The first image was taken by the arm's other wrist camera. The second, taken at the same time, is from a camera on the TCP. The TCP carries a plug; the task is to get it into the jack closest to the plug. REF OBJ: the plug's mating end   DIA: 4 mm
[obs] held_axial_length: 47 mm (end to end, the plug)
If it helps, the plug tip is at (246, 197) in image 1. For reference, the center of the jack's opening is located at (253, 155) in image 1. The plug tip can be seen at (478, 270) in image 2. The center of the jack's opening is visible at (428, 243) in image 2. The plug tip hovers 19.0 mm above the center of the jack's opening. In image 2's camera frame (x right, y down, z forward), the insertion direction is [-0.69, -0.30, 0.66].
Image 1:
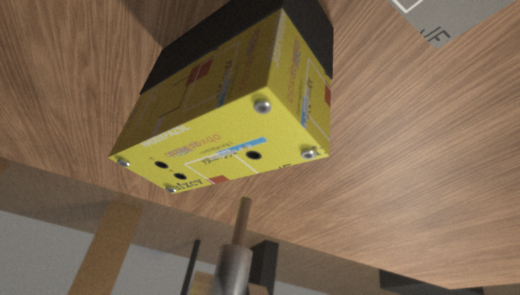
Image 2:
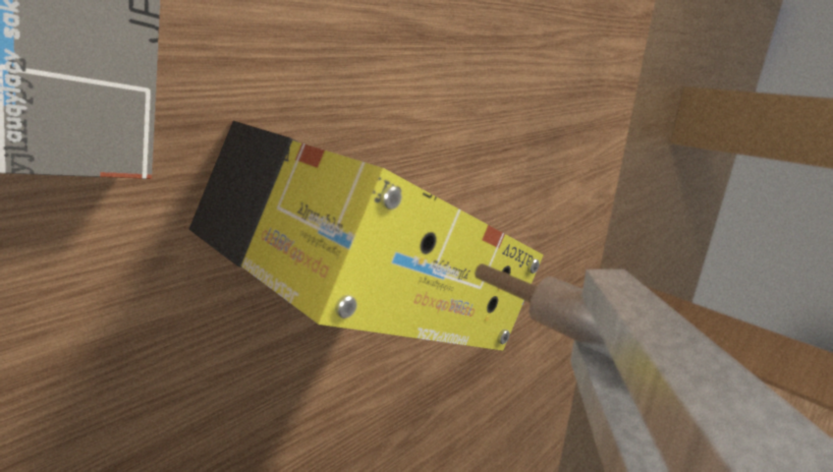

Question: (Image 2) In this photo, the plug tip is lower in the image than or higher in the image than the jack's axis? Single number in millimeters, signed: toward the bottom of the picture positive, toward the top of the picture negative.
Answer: +1.3
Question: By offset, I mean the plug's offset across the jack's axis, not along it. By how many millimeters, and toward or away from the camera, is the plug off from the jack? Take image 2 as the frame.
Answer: 1.6 mm toward the camera.
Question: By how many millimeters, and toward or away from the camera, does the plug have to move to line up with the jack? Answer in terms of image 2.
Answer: 1.6 mm away from the camera.
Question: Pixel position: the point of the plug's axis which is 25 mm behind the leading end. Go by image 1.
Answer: (231, 272)
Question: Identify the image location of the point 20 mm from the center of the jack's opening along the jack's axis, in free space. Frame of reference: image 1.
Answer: (244, 202)
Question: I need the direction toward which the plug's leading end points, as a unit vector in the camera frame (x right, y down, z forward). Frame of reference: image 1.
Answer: [0.16, -0.82, 0.55]
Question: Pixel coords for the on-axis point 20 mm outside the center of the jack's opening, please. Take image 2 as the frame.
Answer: (486, 268)
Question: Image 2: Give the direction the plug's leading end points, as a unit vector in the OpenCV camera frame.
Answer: [-0.69, -0.30, 0.66]
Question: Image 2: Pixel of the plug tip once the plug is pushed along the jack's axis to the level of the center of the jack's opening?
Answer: (423, 246)
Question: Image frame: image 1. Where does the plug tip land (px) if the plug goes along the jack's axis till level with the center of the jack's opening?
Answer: (254, 152)
